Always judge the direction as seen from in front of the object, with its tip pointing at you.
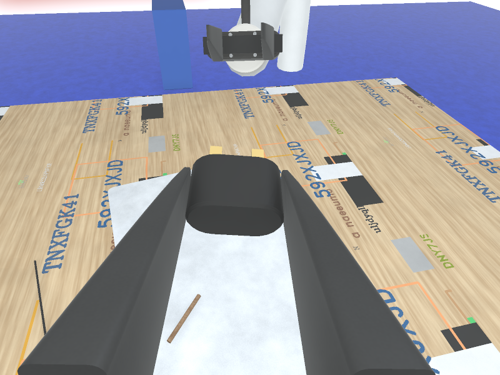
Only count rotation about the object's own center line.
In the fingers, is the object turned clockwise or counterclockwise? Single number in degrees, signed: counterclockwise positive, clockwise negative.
3
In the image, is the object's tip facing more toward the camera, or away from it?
Away
